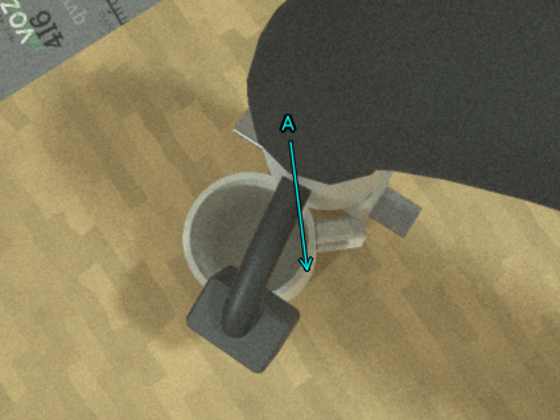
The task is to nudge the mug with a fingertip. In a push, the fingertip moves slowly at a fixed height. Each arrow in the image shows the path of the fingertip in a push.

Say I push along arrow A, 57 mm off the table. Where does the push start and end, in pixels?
From (290, 141) to (307, 269)

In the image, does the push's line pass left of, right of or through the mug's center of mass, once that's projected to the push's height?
Right of it

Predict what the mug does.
It slides, and turns clockwise by about 40° (seen from above).
